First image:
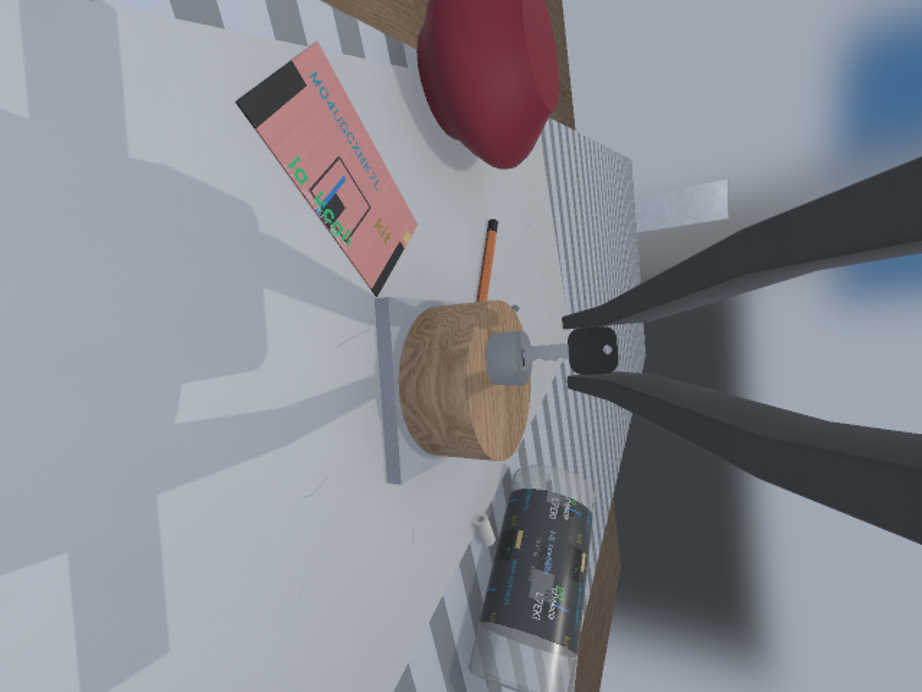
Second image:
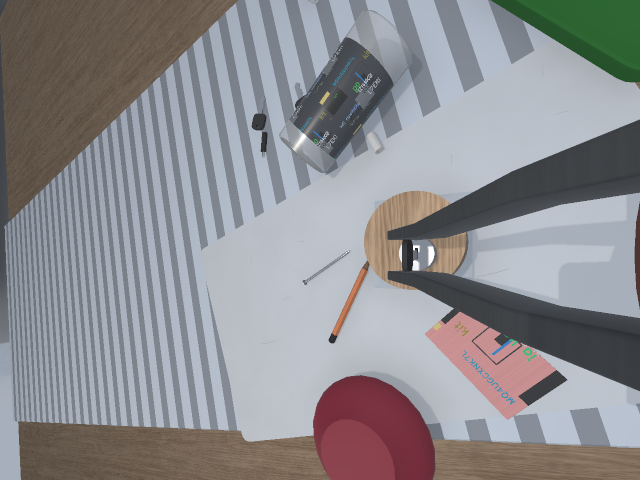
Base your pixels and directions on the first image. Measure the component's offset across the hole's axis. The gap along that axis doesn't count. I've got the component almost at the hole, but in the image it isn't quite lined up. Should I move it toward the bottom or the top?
bottom
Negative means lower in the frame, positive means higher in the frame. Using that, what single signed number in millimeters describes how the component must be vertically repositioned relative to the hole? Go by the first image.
-1 mm
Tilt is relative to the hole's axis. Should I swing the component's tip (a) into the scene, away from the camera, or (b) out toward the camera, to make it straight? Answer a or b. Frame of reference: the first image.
b
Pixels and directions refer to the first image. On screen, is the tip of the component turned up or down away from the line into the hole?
down
